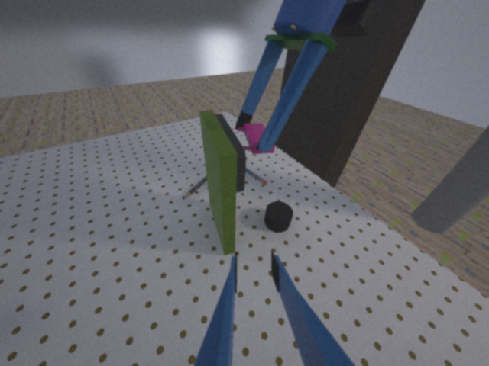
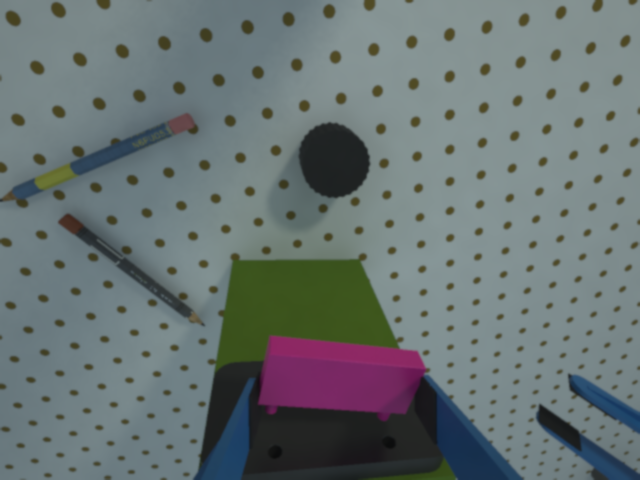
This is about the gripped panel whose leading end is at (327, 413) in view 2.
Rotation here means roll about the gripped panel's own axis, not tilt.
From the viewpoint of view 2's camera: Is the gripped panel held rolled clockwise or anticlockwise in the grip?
anticlockwise
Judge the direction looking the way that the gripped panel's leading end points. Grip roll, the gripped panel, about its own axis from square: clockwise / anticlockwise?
anticlockwise
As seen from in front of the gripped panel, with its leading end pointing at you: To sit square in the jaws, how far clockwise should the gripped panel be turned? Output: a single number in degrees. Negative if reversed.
-5
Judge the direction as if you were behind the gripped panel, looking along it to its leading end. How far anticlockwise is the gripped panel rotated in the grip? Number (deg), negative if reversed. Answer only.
5
